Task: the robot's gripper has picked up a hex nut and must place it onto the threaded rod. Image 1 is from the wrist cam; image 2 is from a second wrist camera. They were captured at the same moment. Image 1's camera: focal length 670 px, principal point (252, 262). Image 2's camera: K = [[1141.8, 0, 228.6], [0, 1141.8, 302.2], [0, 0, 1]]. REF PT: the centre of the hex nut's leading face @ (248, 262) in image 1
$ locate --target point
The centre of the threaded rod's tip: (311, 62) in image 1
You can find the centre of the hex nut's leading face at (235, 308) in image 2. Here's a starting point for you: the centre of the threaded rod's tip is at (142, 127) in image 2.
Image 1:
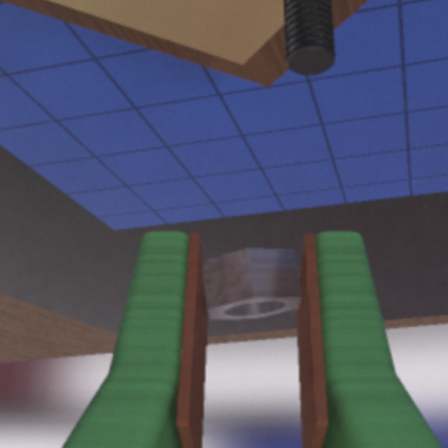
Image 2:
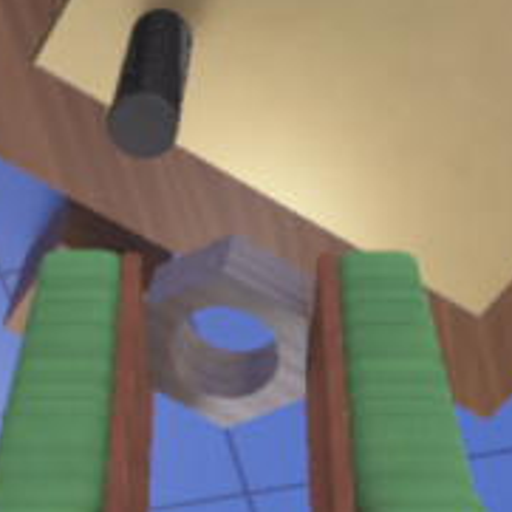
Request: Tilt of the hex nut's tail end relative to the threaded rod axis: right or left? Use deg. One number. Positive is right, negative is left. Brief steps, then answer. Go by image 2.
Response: Leading end at (235, 308)
10 mm back along its center line: (218, 377)
If it were straight, that would be at (232, 381)
The difference has a component of 13.7 px left
At about 13.12 px/mm, that's 13.7 / 13.12 = 1.0 mm
Its tail end leans asin(1.0 / 10) = 6° that way, so its leading end points right
So: -6
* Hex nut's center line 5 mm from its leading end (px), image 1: (253, 296)
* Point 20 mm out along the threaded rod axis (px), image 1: (318, 179)
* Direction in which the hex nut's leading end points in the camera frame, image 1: [-0.13, -0.96, 0.26]
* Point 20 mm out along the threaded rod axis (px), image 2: (123, 219)
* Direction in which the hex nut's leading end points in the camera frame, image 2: [0.13, -0.52, 0.84]
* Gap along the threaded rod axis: 32.9 mm
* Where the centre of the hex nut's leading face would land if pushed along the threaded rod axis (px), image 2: (242, 137)
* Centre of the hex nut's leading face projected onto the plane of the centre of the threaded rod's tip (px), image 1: (243, 60)
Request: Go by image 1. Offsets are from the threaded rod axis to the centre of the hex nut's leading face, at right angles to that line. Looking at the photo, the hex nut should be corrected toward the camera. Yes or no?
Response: No
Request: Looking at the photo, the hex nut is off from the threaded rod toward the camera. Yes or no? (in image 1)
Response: Yes
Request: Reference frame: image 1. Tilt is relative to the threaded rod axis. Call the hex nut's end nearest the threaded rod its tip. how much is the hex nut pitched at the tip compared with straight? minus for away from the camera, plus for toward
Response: +2°
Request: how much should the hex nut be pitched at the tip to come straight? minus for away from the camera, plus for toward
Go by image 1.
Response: -2°
